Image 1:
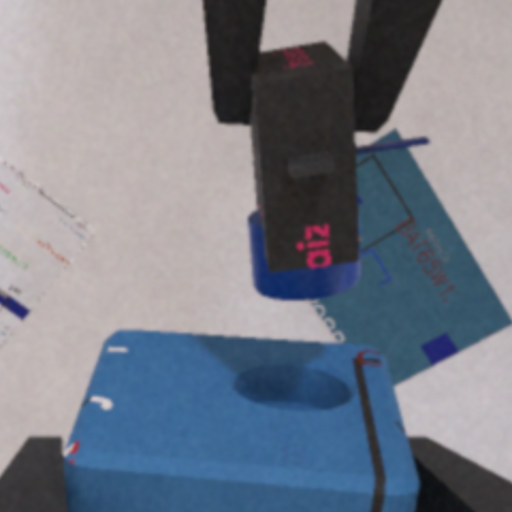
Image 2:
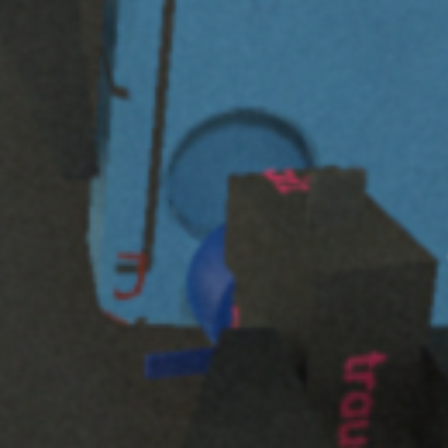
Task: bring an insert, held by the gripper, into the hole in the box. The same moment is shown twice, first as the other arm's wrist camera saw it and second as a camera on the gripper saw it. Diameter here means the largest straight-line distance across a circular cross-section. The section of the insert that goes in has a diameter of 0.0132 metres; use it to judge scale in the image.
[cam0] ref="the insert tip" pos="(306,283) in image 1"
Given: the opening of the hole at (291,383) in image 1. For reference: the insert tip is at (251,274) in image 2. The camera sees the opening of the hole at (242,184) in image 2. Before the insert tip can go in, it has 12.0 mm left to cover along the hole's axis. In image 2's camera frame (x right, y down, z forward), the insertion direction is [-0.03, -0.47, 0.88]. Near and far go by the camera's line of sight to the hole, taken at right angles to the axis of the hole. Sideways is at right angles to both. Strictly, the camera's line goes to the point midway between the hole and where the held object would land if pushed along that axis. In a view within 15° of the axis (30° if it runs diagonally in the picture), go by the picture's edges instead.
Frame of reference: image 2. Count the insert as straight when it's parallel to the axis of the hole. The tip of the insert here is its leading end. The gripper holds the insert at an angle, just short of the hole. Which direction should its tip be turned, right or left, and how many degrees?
Right, 8.8 degrees
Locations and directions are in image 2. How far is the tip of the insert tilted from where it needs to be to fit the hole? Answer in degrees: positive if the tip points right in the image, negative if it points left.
-8.8°
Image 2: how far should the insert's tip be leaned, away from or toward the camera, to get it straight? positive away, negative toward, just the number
+4.6°
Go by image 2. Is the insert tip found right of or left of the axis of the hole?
Left
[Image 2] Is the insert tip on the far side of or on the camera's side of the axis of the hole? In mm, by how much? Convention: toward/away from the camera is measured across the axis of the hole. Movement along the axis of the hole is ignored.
Far side, 3.6 mm
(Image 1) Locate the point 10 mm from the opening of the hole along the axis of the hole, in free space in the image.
(301,309)
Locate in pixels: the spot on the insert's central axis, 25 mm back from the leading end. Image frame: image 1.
(293,76)
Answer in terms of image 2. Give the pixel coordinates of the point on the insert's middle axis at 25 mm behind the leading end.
(354,401)
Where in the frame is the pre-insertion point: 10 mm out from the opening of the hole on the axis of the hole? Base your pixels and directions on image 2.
(258,223)
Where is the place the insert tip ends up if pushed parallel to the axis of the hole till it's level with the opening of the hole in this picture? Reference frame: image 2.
(232,224)
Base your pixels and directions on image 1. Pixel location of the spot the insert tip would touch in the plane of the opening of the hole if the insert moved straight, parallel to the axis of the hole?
(295,370)
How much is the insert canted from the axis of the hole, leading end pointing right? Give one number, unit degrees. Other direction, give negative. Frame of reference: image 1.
9.9
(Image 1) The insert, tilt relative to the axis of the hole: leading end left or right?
Right
